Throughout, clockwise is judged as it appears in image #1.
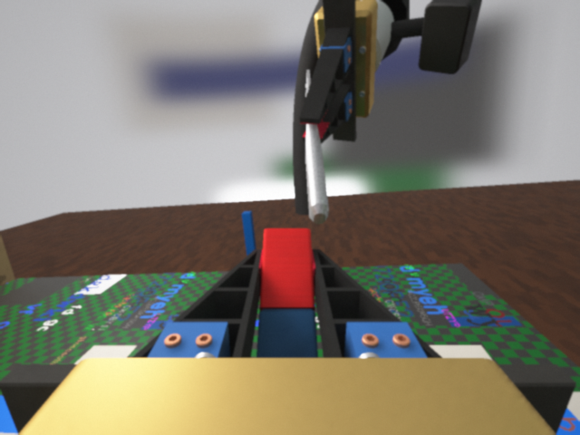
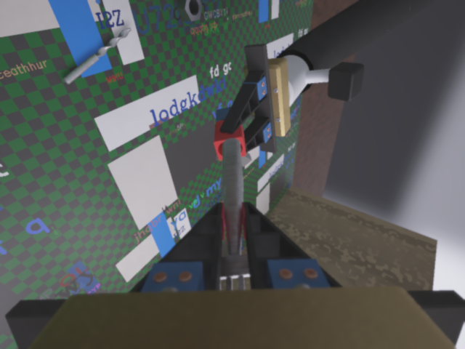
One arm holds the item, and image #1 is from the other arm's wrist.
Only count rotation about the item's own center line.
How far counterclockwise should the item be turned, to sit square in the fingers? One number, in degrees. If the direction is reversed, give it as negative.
10
